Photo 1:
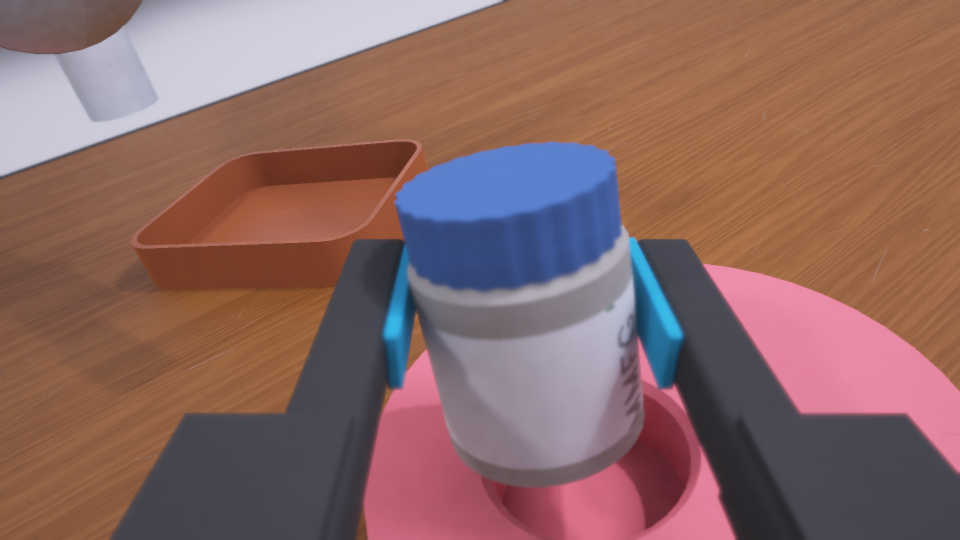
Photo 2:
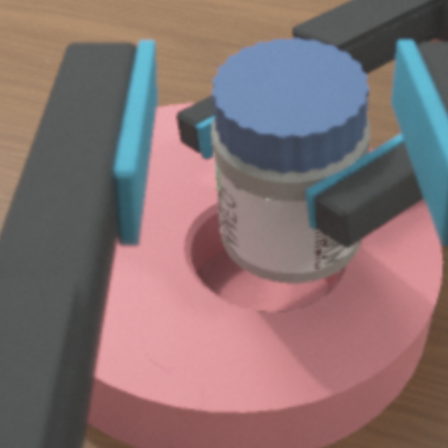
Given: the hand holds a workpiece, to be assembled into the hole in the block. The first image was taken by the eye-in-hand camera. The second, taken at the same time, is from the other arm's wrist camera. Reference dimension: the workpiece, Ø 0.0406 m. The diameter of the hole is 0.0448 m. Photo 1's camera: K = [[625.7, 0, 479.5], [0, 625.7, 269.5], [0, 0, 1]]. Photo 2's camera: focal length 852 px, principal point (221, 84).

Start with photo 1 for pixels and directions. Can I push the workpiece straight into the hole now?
Not yet. Swing the workpiece's upper end 8° closer to the camera, pivoting on its leading end. Shift the workpiece 8 mm right and 2 mm farther from the camera. Then slide it straight in.
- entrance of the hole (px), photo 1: (585, 446)
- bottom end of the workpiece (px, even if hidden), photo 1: (545, 421)
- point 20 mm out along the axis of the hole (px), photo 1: (577, 381)
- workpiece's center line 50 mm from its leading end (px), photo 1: (507, 200)
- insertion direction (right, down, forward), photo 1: [0.18, 0.82, 0.55]
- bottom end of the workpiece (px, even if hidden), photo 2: (291, 230)
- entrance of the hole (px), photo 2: (265, 248)
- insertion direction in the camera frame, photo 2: [-0.04, 0.83, 0.56]
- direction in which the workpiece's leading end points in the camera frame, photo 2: [0.06, 0.78, 0.63]
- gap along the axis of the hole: 12 mm
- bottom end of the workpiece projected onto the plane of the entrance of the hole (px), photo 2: (287, 260)
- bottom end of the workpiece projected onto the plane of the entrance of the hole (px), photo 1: (552, 458)
